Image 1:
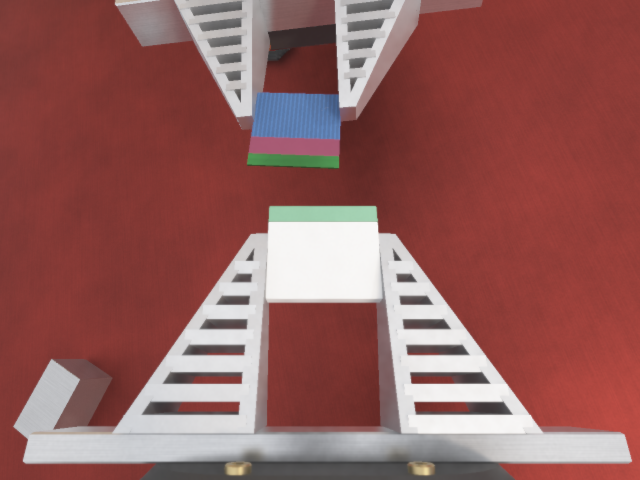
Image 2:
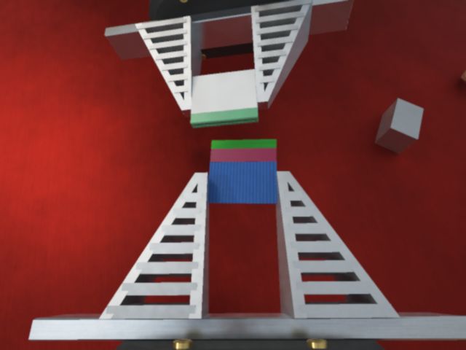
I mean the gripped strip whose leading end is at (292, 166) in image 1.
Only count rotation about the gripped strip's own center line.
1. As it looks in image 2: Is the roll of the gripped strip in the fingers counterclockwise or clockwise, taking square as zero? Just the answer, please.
Counterclockwise
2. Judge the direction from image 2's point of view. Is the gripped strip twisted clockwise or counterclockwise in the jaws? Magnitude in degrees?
Counterclockwise, 6.2 degrees
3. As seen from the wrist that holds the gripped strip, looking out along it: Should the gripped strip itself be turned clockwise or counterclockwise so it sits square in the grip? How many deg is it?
Clockwise, 6.2 degrees
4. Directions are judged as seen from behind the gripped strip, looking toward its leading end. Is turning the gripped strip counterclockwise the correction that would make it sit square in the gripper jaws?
No
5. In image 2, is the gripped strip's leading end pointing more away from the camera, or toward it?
Away
